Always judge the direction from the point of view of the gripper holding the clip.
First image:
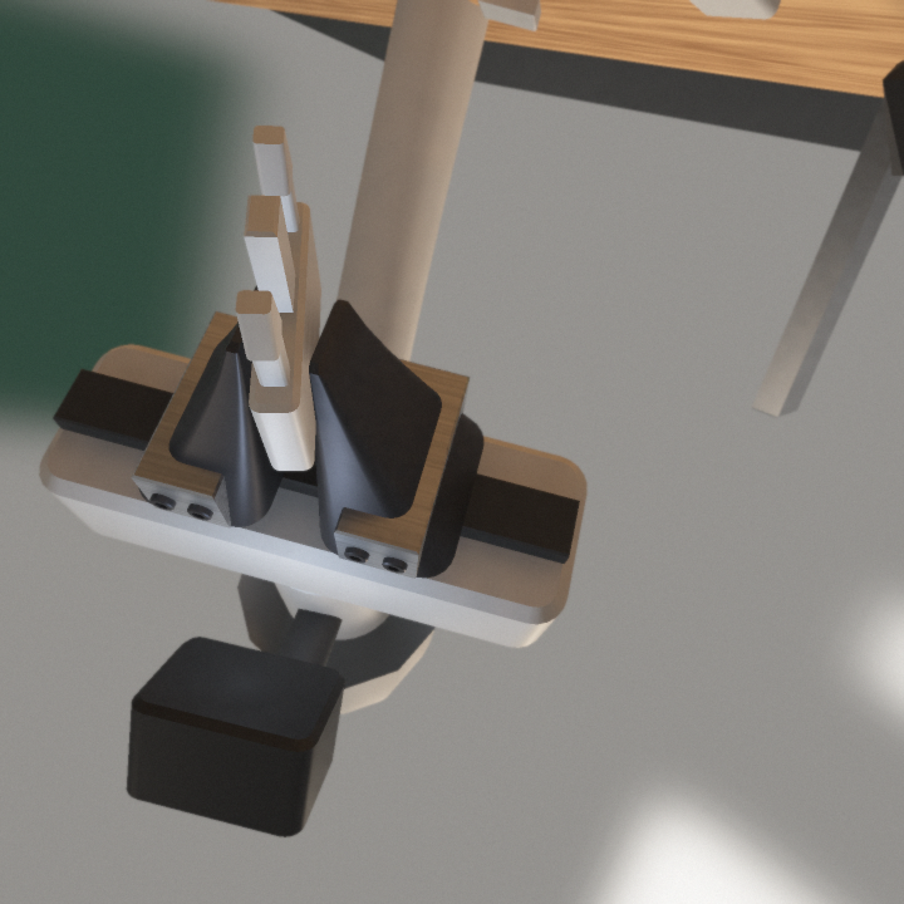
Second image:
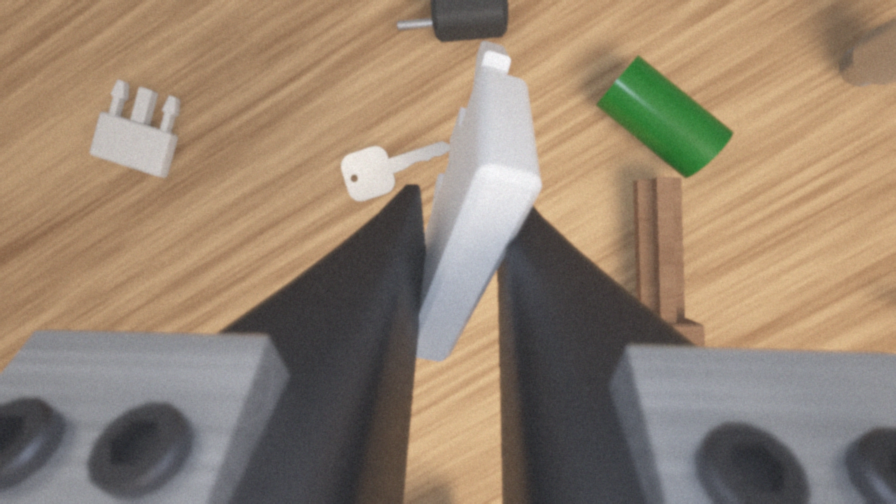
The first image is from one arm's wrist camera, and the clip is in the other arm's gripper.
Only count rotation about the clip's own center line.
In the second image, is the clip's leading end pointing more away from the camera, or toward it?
Away
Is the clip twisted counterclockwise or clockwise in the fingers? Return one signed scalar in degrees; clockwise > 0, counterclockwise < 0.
17
